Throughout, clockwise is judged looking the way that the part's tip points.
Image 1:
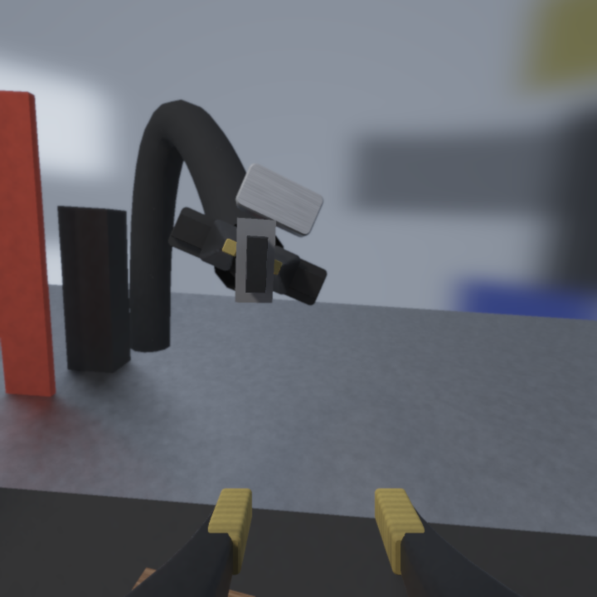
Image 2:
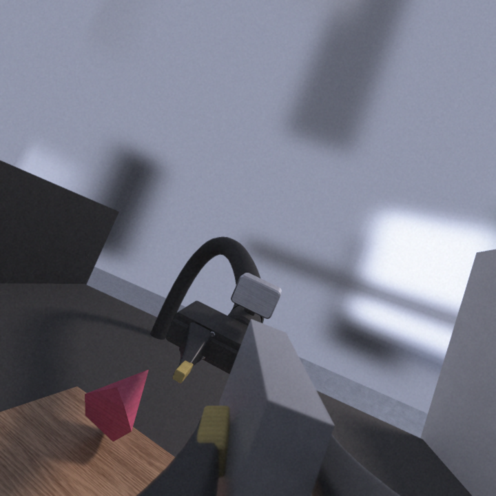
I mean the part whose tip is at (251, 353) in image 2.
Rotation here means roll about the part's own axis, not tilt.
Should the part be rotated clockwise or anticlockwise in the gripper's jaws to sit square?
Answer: anticlockwise
